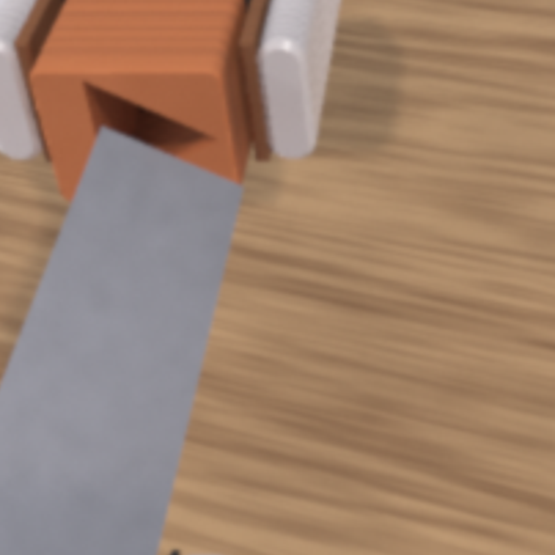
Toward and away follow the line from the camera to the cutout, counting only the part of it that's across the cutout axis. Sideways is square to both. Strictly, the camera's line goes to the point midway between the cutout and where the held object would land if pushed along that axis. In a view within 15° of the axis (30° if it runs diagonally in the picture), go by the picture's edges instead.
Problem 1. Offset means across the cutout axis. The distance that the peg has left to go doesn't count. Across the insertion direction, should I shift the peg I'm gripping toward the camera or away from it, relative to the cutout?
I should shift it away from the camera.
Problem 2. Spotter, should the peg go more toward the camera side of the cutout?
No
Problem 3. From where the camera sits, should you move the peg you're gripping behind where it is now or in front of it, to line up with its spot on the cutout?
Behind
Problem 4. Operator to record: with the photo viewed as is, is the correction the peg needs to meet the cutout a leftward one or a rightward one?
Leftward
